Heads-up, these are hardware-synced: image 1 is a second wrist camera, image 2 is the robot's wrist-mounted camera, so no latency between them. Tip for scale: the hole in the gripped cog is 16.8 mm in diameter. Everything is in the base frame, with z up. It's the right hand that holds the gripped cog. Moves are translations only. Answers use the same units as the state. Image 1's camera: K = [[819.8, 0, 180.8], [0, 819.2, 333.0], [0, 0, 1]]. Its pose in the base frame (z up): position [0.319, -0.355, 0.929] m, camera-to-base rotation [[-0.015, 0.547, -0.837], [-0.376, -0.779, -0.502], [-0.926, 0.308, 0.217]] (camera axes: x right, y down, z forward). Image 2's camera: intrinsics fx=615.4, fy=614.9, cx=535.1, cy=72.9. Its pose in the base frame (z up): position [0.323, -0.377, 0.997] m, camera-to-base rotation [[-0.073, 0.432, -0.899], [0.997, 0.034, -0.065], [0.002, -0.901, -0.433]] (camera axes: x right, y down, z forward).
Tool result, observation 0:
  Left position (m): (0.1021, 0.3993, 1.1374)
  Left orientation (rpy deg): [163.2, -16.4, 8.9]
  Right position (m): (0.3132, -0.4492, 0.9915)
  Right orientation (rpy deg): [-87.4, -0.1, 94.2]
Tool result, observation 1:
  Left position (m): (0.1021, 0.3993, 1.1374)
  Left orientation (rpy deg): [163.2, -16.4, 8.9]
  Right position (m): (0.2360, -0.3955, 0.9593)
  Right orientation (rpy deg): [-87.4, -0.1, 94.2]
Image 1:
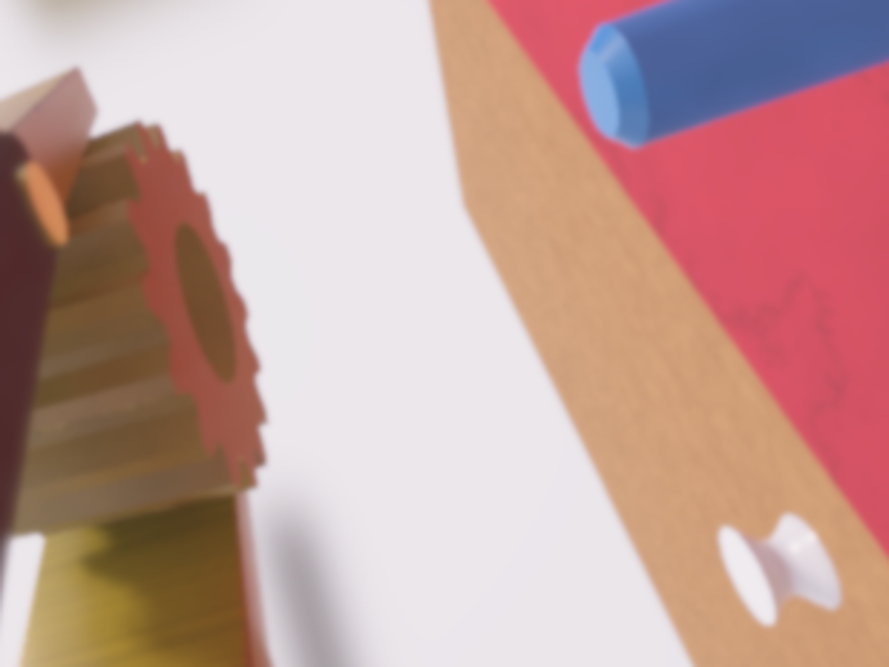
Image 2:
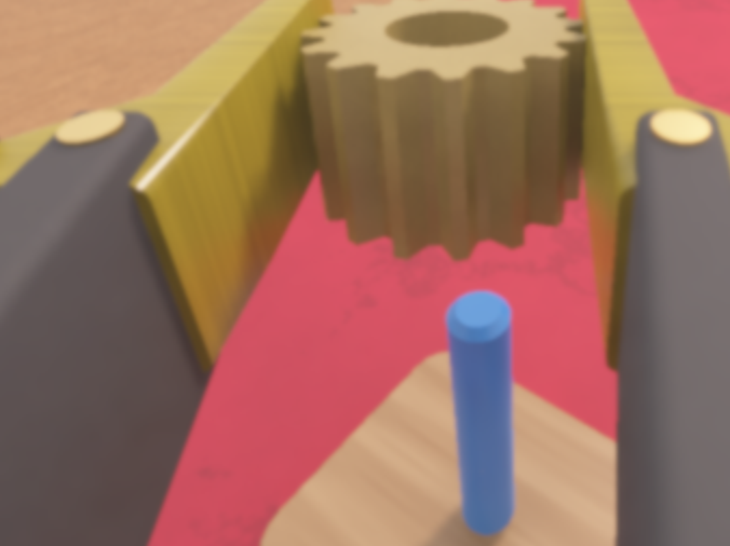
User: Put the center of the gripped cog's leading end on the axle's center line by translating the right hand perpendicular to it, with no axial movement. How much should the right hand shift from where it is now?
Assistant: (-0.0171, -0.0009, 0.0000)

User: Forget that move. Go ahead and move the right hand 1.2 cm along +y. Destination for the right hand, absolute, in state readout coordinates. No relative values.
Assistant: (0.2360, -0.3835, 0.9593)
